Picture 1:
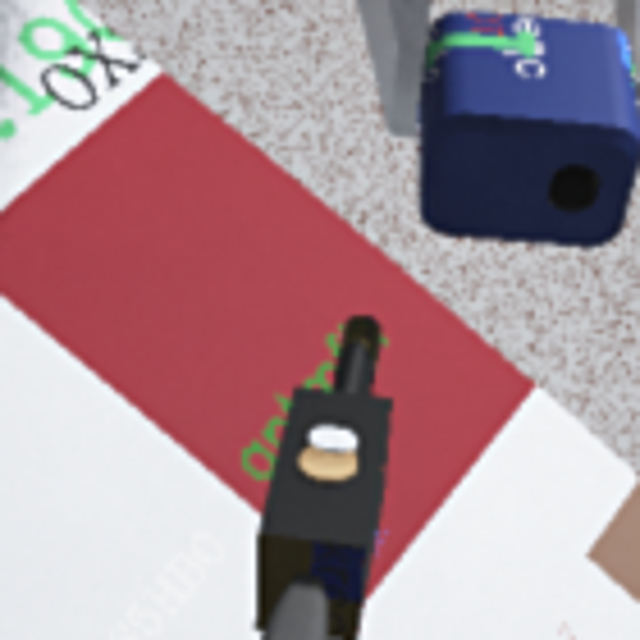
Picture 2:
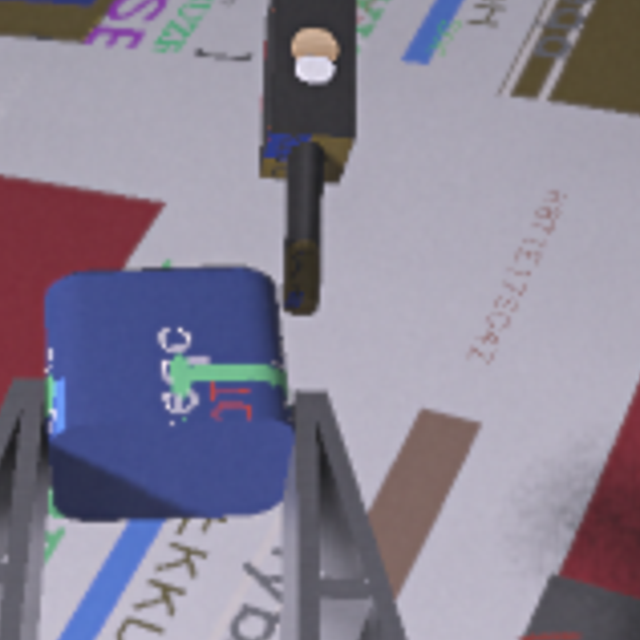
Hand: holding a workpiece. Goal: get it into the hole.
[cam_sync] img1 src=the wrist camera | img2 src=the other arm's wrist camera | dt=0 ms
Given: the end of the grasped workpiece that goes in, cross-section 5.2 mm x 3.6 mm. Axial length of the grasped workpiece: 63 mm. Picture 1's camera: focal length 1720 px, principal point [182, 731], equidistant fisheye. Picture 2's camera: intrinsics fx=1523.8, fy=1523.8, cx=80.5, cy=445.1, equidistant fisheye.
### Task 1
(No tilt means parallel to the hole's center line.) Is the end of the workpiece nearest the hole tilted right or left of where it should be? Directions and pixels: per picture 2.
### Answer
left

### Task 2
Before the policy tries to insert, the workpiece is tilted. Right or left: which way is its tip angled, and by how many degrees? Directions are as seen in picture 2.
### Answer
Left, 8 degrees

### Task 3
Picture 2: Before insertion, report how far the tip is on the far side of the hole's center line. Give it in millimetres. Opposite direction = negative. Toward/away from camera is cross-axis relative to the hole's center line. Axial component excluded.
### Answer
15.0

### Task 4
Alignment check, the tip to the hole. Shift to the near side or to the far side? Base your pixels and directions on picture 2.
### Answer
near side

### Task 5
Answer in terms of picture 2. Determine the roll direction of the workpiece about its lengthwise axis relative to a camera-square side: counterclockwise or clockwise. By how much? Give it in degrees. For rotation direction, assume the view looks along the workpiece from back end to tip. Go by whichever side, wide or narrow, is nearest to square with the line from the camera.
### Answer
Hard to tell from this view: probably between 14 degrees clockwise and 13 degrees counterclockwise. I'd look again from closer, or from another side.

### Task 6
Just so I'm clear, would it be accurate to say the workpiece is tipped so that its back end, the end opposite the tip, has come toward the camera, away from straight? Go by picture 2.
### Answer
Yes

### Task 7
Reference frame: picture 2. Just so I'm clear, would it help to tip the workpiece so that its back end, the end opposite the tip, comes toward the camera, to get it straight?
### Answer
No
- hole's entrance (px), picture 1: [574, 188]
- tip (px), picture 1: [362, 336]
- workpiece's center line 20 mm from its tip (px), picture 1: [335, 467]
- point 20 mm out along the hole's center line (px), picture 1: [586, 353]
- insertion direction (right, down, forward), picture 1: [0.08, -0.89, 0.44]
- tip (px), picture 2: [300, 307]
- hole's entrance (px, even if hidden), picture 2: [114, 310]
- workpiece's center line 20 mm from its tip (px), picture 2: [306, 127]
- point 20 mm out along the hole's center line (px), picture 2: [105, 140]
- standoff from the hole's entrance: 9.0 mm
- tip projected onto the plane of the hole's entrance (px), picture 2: [310, 383]
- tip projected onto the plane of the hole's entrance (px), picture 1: [364, 266]

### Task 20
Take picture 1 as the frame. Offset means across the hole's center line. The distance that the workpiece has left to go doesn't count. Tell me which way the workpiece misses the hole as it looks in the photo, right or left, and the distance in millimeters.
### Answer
Left, 20.3 millimeters

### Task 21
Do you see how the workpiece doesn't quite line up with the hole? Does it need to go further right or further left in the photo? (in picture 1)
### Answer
It needs to go further right.
